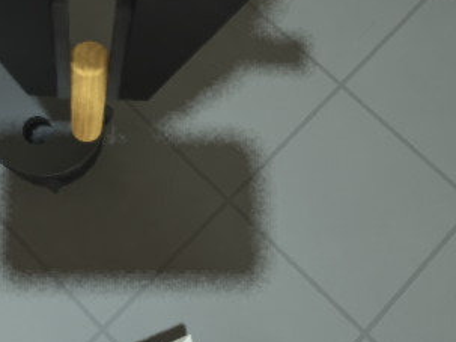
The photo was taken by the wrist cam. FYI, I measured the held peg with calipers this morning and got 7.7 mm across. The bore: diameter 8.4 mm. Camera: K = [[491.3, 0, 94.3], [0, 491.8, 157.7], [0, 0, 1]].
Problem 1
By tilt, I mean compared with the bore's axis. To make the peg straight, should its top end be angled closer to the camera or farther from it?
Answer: It should be angled closer to the camera.
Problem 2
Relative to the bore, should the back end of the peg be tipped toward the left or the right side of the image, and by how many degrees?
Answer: Toward the left side, 3 degrees
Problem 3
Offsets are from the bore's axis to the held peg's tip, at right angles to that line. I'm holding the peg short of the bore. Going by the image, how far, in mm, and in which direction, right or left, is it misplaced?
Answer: 13 mm, right
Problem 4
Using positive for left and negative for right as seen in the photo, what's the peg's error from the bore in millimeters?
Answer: -13 mm
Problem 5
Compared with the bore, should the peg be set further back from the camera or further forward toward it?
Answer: Further back
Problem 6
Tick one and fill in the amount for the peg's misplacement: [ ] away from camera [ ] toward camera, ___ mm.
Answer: Toward camera, 6 mm
